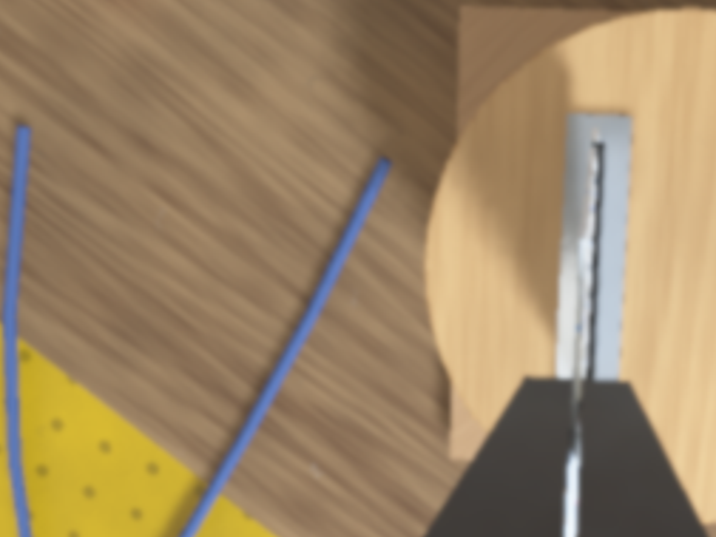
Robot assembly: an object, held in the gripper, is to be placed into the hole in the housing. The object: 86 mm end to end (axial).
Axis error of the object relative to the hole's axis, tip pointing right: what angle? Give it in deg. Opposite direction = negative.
-4
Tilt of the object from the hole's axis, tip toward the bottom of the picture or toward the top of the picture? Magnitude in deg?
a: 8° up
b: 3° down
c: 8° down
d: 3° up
a
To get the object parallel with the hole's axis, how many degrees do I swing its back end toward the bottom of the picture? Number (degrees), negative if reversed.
-8
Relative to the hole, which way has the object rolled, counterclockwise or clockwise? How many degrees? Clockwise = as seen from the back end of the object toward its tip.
1° clockwise
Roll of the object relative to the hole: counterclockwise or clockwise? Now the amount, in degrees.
1° clockwise
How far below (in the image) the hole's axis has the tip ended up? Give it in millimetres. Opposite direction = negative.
-4
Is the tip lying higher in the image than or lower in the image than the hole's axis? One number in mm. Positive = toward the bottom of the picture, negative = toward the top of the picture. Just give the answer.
-4
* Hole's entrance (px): (591, 280)
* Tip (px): (589, 263)
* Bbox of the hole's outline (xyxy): [579, 141, 604, 412]
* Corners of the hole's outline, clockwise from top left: (592, 141), (604, 142), (591, 412), (579, 411)
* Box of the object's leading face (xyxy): [581, 134, 597, 382]
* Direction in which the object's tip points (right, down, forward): [0.05, -0.35, 0.94]
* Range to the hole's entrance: 23.0 cm
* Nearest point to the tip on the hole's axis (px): (589, 283)
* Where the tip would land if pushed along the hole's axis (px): (590, 261)
